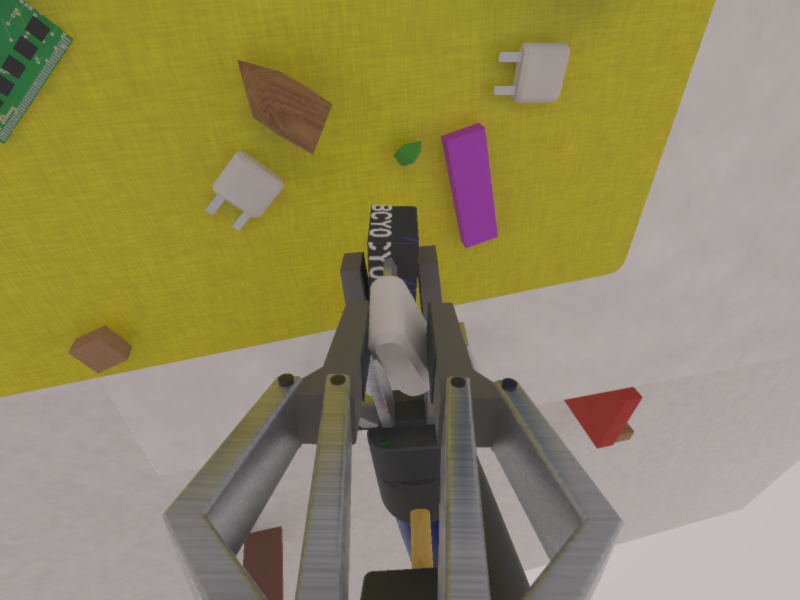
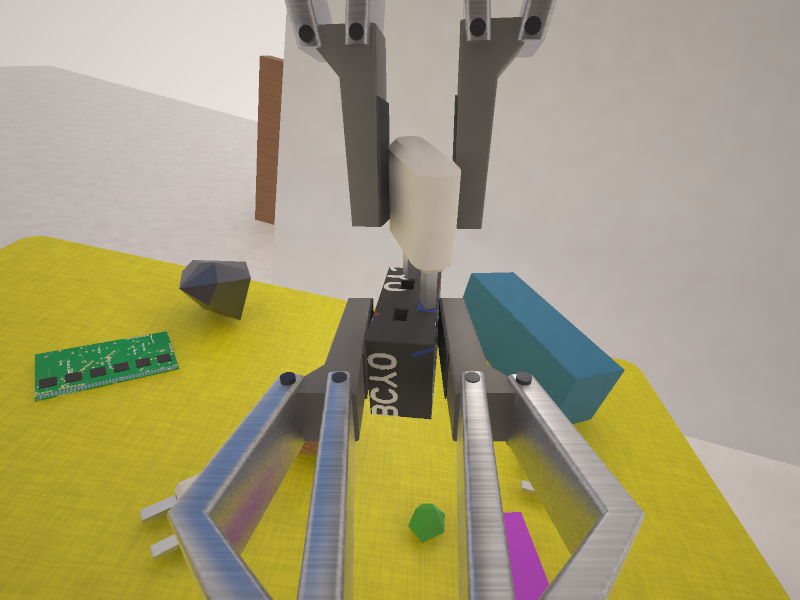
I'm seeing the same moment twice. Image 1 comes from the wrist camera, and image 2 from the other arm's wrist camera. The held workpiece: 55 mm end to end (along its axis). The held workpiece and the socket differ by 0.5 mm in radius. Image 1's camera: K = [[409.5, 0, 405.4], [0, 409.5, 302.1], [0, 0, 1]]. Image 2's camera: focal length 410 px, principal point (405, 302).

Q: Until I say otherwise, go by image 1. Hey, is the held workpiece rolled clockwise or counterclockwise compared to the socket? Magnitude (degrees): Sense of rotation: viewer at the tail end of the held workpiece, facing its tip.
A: 24 degrees counterclockwise
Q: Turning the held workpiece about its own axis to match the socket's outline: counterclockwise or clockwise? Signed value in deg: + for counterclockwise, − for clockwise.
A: -24
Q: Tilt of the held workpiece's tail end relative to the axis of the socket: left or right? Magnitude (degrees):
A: 1 degree right
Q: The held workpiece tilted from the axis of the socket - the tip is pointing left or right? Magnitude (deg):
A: 1 degree left
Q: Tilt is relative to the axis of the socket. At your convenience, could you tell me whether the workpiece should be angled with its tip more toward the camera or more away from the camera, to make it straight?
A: Away
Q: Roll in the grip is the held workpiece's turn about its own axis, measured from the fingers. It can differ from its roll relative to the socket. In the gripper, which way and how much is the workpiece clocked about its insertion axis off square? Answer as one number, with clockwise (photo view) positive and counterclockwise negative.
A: -24°
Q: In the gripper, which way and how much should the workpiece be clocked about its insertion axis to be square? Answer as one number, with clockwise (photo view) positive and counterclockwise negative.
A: 24°
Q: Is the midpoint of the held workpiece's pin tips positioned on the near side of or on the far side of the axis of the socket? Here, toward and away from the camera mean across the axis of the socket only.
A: Near side
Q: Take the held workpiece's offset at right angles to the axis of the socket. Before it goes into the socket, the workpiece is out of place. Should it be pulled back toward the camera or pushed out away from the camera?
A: Pushed out
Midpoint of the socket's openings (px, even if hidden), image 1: (389, 288)
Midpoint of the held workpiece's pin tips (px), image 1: (399, 279)
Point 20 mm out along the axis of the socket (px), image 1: (388, 315)
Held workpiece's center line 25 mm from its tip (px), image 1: (400, 316)
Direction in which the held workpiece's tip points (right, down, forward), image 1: [-0.03, -0.68, 0.74]
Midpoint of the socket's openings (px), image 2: (404, 298)
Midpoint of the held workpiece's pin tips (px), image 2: (418, 289)
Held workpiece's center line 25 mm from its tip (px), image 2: (419, 233)
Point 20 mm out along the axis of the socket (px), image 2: (403, 252)
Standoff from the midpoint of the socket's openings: 1 mm
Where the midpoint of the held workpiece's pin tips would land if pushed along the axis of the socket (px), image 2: (418, 291)
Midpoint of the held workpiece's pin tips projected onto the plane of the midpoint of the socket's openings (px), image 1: (399, 278)
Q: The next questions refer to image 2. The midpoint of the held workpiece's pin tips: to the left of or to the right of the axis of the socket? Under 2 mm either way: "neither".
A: Right
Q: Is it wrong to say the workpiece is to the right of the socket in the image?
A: No
